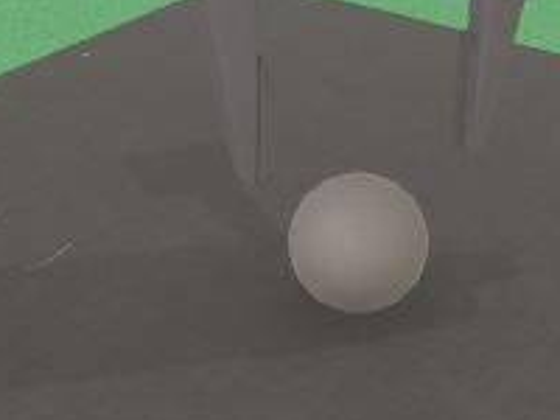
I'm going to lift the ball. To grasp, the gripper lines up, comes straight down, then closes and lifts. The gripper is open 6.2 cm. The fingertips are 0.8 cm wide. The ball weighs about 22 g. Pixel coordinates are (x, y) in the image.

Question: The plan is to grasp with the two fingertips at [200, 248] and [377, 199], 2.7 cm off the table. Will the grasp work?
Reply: No
